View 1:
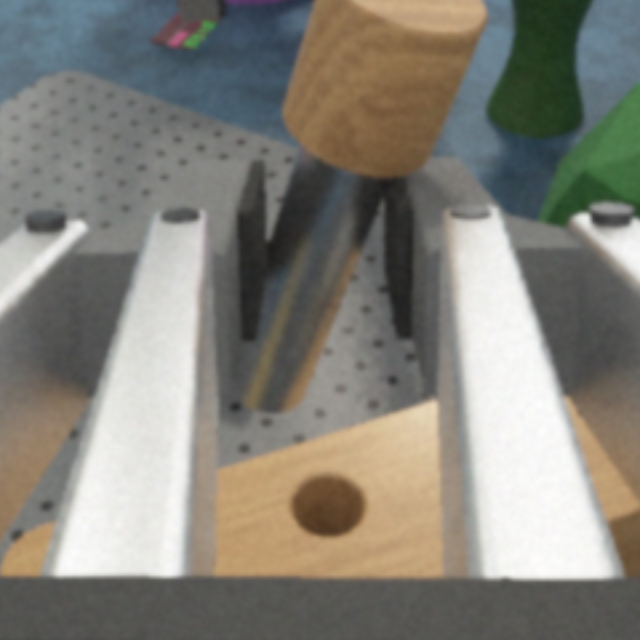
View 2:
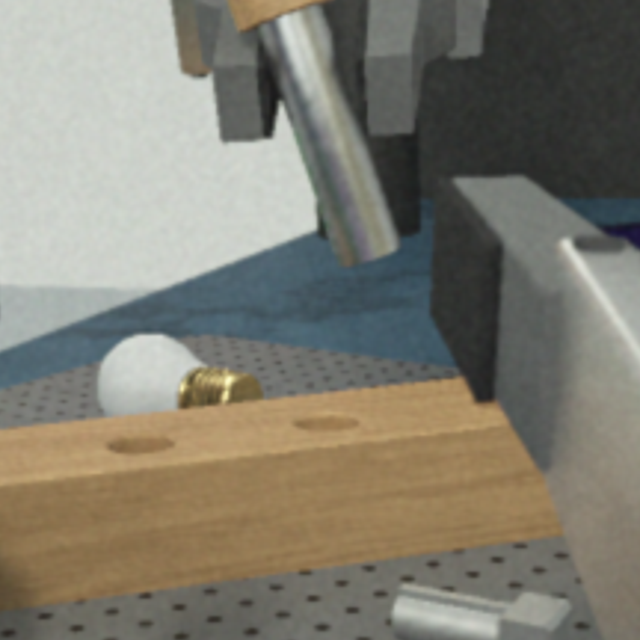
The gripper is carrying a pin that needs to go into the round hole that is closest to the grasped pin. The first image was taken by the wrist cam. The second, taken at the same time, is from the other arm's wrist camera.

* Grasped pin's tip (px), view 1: (266,382)
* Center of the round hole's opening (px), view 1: (328,504)
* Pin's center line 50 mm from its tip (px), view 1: (351,144)
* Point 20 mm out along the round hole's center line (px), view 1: (327,437)
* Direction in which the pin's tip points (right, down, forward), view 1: [-0.25, 0.73, 0.63]
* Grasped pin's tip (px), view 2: (370,255)
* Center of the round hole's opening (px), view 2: (327,421)
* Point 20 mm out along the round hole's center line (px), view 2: (323,330)
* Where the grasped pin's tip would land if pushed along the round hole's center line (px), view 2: (376,419)
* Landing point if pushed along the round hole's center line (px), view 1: (274,509)
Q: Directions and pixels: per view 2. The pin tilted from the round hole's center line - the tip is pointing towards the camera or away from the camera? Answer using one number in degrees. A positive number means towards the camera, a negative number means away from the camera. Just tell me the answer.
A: 1
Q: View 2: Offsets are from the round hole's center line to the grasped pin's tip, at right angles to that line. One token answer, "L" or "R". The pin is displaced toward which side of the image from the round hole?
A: R
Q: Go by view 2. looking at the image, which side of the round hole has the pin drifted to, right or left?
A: right
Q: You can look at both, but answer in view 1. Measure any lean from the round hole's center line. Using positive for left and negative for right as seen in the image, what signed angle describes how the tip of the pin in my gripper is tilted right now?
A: 16°
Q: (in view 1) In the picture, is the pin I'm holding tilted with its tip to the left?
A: Yes
